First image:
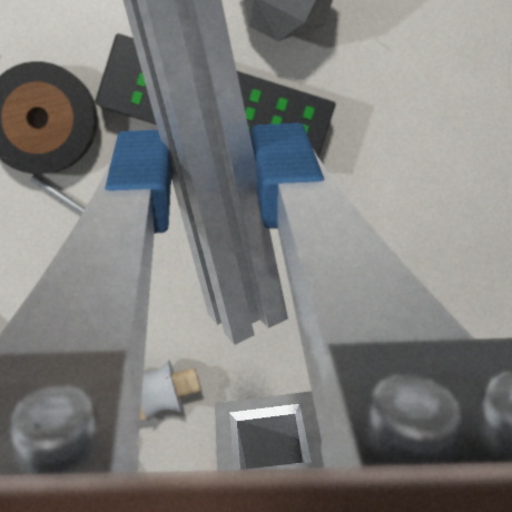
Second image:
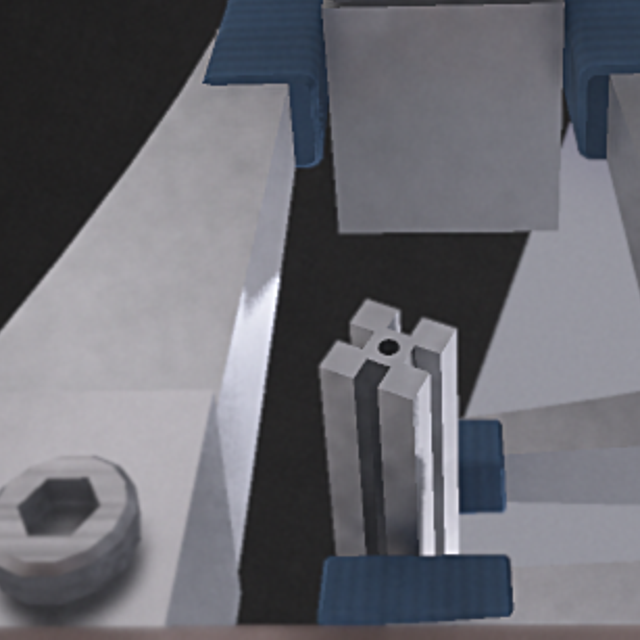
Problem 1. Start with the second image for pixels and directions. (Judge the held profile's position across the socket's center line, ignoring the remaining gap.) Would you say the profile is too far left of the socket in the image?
Yes

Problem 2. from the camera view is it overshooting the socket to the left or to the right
to the left

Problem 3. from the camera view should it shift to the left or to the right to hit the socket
to the right

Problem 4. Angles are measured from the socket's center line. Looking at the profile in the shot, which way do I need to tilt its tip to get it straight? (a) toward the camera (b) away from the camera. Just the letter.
b

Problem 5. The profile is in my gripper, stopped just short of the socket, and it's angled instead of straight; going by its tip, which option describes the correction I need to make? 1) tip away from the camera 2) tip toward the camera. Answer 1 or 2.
1

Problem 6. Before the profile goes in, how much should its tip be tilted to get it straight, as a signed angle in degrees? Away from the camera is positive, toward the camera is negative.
+3°
